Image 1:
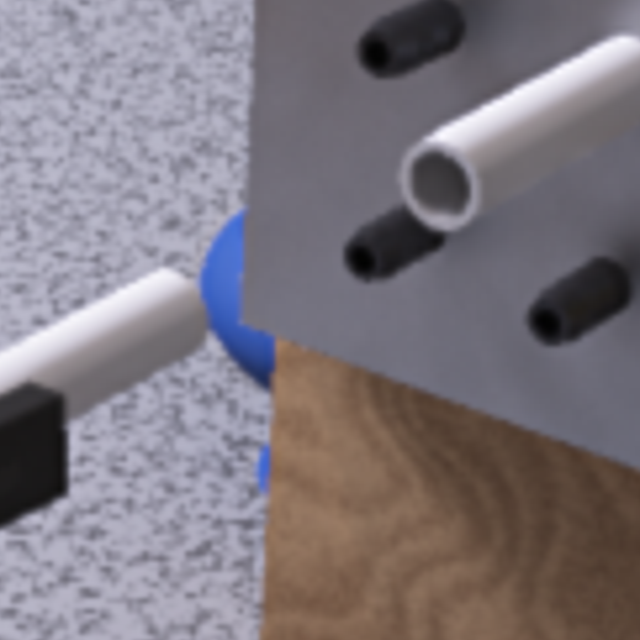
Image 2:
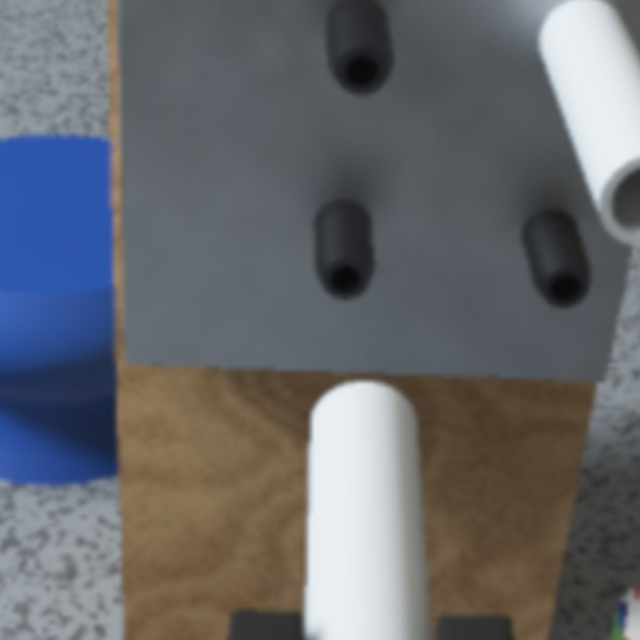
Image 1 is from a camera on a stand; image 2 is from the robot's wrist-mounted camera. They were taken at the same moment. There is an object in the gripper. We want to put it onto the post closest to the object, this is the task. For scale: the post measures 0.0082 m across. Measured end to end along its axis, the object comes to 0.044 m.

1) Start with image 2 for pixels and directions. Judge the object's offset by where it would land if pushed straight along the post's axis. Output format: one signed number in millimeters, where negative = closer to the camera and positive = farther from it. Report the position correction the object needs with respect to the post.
8
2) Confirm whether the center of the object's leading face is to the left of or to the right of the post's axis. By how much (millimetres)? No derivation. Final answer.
1 mm right
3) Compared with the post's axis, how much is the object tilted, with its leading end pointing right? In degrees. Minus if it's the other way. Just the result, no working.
2
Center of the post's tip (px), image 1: (362, 259)
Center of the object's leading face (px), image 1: (176, 311)
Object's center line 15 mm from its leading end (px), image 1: (96, 355)
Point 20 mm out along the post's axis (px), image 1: (274, 309)
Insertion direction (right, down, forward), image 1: [0.62, -0.43, 0.66]
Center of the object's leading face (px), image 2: (364, 422)
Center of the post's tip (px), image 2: (345, 279)
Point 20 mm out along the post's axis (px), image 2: (351, 366)
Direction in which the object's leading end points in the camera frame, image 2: [-0.02, -0.58, 0.82]
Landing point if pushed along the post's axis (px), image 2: (350, 228)
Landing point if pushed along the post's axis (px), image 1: (366, 207)
